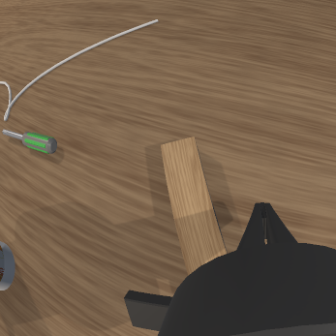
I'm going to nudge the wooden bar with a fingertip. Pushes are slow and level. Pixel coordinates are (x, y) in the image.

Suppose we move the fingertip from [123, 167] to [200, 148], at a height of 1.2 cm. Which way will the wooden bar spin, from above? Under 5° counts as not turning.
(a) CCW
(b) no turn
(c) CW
c
